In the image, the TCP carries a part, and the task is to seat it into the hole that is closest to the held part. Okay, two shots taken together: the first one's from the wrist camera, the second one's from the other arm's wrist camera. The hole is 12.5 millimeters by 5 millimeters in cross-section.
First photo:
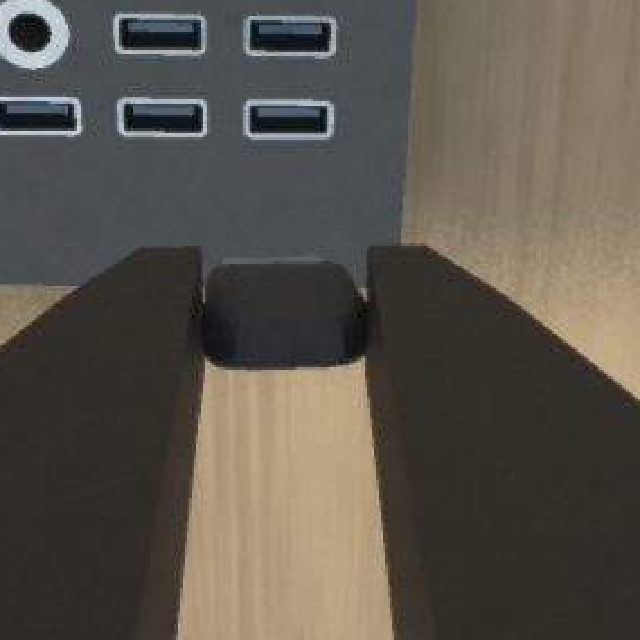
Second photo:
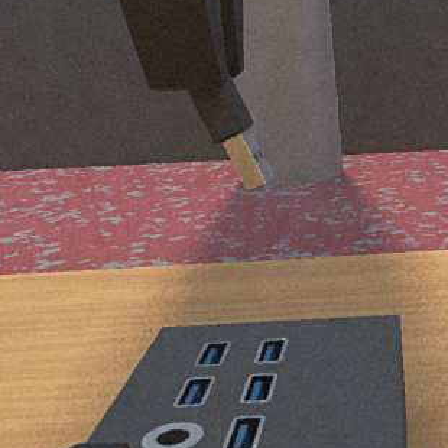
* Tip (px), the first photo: [273, 275]
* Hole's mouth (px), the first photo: [288, 119]
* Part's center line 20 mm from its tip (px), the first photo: [281, 311]
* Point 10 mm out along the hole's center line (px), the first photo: [288, 146]
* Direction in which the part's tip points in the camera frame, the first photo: [-0.07, 0.00, 1.00]
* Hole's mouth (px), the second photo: [271, 350]
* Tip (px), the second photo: [261, 183]
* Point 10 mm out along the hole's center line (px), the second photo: [267, 312]
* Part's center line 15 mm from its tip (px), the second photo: [229, 121]
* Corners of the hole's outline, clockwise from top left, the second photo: [264, 340], [285, 339], [278, 361], [257, 362]
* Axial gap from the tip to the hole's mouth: 41.4 mm
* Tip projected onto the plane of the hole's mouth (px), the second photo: [280, 353]
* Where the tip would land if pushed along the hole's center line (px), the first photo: [276, 133]

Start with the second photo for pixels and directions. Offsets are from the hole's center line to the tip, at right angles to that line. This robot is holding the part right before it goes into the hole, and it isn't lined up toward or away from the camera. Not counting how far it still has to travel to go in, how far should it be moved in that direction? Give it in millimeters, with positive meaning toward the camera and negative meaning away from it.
-2.4 mm

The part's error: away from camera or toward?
Toward the camera.

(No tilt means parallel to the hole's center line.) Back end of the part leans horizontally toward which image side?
Left

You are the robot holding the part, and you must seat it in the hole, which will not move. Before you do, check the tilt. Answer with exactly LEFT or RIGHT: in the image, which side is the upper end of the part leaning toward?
LEFT

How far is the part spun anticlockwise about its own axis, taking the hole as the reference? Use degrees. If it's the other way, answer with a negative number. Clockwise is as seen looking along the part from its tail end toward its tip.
1

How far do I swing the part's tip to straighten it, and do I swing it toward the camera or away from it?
7°, away from the camera
